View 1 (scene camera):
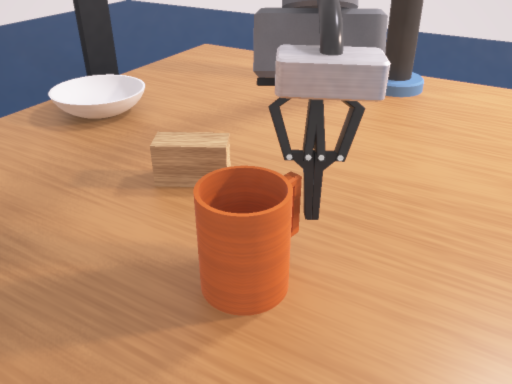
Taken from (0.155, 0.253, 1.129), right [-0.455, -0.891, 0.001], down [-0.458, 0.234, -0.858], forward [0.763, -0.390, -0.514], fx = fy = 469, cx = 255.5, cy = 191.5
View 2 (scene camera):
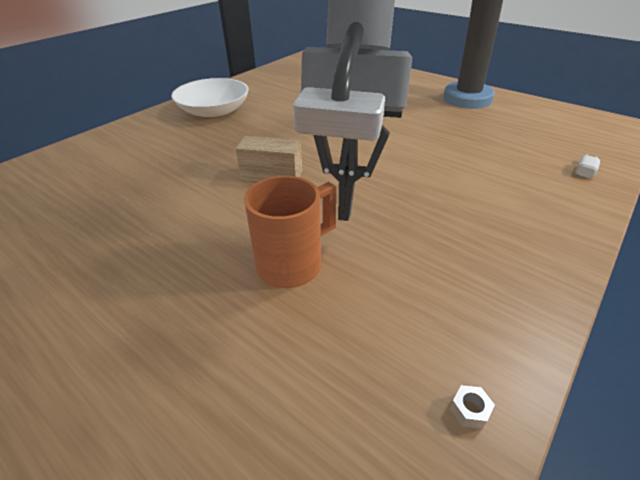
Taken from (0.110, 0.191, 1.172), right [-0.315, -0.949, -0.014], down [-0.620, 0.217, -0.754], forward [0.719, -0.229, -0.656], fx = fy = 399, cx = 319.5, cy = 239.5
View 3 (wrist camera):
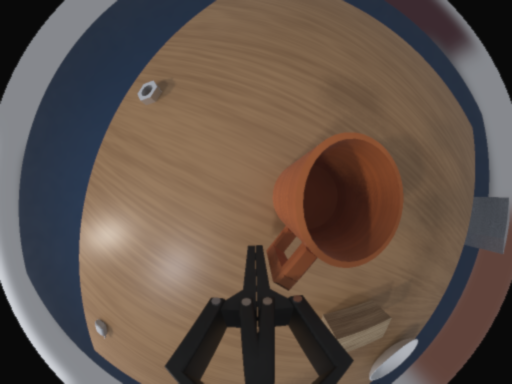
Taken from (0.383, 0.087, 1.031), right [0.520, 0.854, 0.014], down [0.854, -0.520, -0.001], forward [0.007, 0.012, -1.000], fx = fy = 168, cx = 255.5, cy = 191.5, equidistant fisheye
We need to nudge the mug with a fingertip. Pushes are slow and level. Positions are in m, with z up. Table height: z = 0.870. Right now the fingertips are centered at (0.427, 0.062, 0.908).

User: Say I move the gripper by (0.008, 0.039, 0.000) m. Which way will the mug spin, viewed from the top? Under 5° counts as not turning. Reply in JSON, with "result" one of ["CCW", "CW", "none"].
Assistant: {"result": "CCW"}

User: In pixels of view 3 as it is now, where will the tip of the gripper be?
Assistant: (304, 238)

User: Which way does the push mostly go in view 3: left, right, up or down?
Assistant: right

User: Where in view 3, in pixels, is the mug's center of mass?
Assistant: (318, 204)

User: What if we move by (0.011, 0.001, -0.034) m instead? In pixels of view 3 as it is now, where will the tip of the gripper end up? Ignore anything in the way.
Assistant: (261, 252)

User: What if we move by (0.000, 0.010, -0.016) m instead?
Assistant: (265, 244)

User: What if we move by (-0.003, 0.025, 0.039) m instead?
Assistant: (293, 255)

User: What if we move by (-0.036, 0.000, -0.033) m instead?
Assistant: (235, 212)

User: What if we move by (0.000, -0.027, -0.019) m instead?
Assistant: (229, 262)
